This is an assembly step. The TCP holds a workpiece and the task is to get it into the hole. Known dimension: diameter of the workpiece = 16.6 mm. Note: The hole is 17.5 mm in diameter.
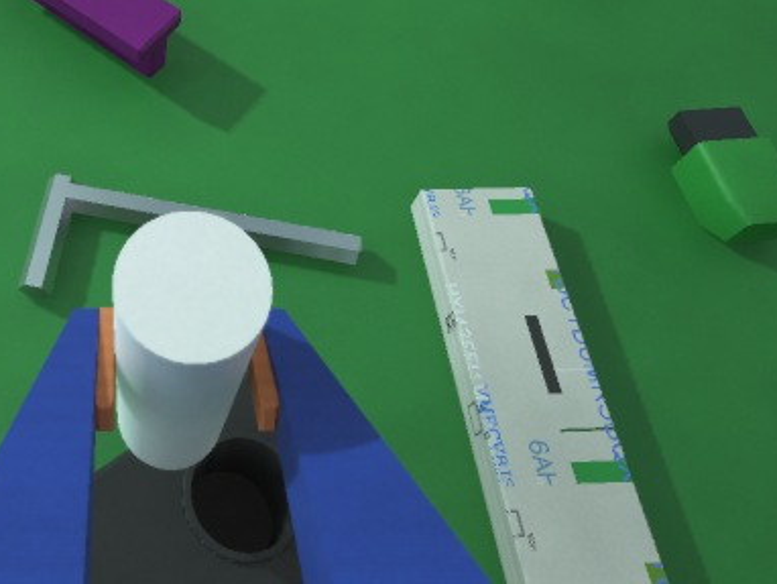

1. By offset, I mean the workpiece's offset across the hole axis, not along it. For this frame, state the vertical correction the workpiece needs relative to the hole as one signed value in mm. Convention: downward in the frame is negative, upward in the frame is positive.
-9.1 mm
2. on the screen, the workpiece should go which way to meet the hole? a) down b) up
a
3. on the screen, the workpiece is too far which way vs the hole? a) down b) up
b
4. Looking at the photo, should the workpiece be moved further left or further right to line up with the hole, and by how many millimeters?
Further right, 12.7 mm
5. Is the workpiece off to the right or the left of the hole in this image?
The left
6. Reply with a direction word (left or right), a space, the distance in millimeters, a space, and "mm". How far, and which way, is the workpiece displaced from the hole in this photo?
left 12.7 mm
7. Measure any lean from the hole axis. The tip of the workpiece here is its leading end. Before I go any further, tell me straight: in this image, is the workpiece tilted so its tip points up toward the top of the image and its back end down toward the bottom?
Yes
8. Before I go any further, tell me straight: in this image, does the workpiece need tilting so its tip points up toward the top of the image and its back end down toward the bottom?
No
